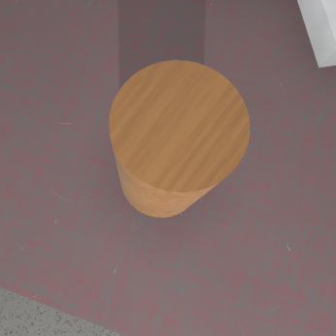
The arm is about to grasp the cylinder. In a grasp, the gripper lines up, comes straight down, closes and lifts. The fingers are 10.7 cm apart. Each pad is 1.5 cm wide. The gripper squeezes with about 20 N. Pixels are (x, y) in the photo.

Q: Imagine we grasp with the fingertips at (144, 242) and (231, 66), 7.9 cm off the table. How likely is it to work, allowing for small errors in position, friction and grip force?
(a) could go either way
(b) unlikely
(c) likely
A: c
